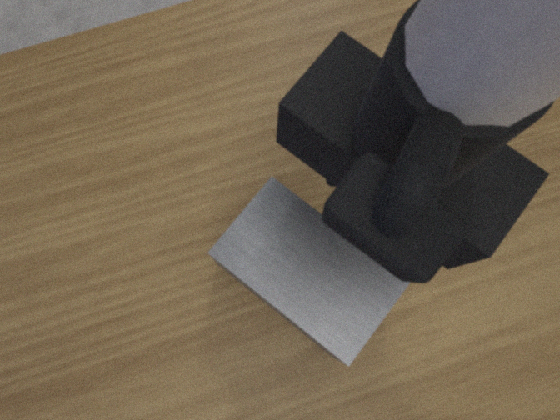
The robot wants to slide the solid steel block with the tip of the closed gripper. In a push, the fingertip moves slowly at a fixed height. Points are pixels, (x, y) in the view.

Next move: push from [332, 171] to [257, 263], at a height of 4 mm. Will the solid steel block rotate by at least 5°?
Yes
